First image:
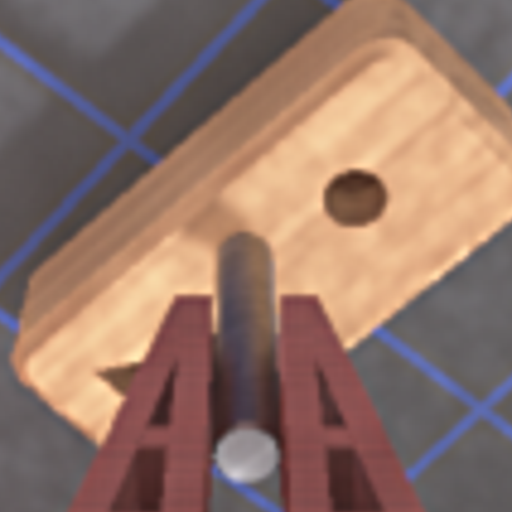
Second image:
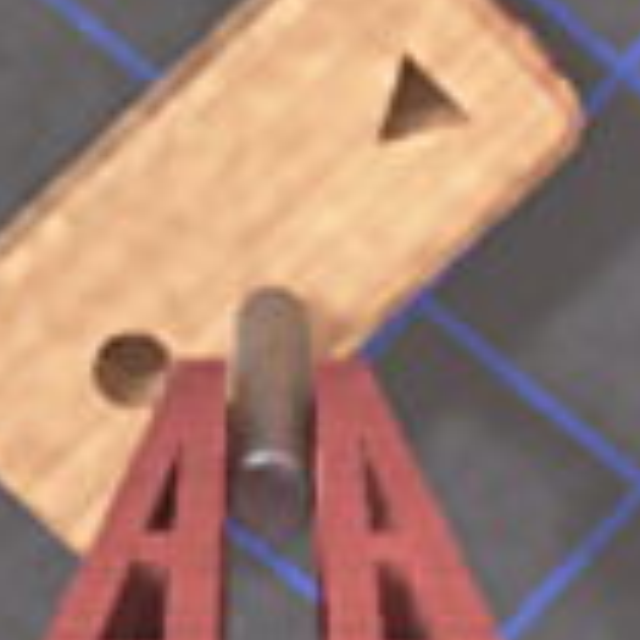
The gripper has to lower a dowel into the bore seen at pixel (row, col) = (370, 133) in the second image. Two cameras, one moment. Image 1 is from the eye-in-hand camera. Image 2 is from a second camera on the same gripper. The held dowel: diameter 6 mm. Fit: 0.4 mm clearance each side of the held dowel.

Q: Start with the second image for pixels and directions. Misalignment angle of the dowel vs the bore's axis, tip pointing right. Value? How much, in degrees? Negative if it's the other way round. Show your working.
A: Tip at (272, 318)
30 mm back along its center line: (271, 476)
If it were straight, that would be at (273, 472)
The difference has a component of 2.1 px left
At about 14.96 px/mm, that's 2.1 / 14.96 = 0.1 mm
Its back end leans asin(0.1 / 30) = 0° that way
So: 0
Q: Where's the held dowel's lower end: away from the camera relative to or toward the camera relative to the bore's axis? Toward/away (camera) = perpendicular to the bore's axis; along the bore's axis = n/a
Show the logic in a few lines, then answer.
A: The second image: tip at (272, 318), bore at (133, 370)
The first image: tip at (244, 255), bore at (355, 198)
Let g be the gap along the axis, d the offset away from the second image's camera, and s the offset to the right in the second image
s ≈ 10.9 mm
In the second image it looks -5.9 mm out along the axis: 0.36 g + 0.93 d - 0.08 s = -5.9
In the first image it looks 4.4 mm out along the axis: 0.48 g - 0.85 d - 0.2 s = 4.4
Solving: g = 2.5 mm, d = -6.4 mm
So: Toward
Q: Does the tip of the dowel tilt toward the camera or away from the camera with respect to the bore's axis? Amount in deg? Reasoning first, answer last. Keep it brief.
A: If it were straight, the dowel would be seen about 20° from end-on
It's seen about 20° from end-on
Its back end leans 20 - 20 = 0°
So: 0 deg
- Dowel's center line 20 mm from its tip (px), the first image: (245, 365)
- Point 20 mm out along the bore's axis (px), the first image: (368, 302)
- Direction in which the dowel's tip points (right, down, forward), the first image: [-0.01, -0.35, 0.94]
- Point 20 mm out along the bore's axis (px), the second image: (116, 470)
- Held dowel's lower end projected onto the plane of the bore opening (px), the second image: (272, 308)
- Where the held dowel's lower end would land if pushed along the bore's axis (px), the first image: (244, 243)
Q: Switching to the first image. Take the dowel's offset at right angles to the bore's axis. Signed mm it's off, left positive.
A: 11.8 mm
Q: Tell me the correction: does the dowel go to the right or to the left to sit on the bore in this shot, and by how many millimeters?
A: To the right, 11.8 millimeters
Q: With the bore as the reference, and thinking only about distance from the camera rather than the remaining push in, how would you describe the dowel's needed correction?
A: Closer to the camera
